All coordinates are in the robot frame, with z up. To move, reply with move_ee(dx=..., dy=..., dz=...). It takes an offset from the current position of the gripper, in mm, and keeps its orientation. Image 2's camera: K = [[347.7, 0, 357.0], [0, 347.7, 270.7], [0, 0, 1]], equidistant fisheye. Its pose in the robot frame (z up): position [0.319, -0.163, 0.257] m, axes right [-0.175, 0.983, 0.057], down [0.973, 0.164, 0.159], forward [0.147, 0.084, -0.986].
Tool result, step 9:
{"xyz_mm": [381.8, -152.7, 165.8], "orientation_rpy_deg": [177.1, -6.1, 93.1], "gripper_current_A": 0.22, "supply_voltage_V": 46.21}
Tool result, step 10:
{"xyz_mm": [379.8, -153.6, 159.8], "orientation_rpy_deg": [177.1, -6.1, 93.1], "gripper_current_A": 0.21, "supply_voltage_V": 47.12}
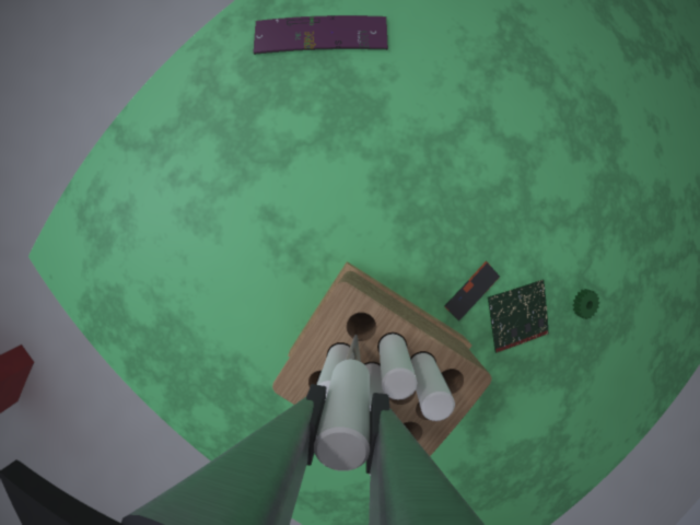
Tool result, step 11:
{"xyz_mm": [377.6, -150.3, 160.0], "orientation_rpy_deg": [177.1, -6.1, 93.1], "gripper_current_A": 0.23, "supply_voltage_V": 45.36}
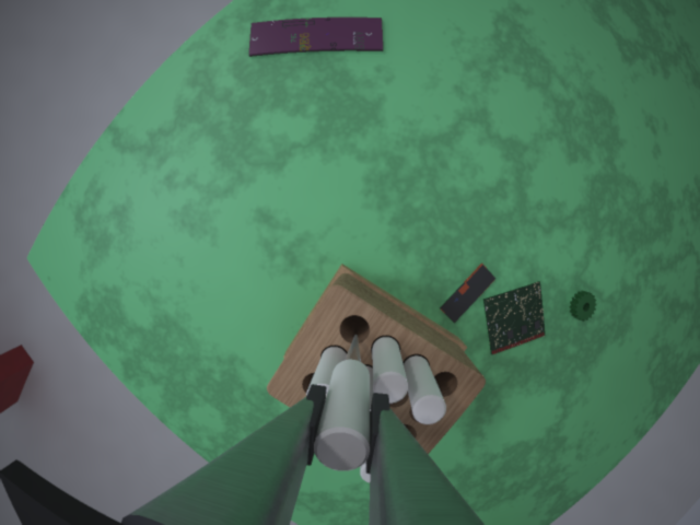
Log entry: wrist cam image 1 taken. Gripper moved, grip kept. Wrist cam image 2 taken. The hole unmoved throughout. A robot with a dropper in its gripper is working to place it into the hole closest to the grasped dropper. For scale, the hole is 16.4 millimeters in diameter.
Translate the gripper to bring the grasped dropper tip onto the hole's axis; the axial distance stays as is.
move_ee(dx=-3.1, dy=-1.4, dz=-0.3)
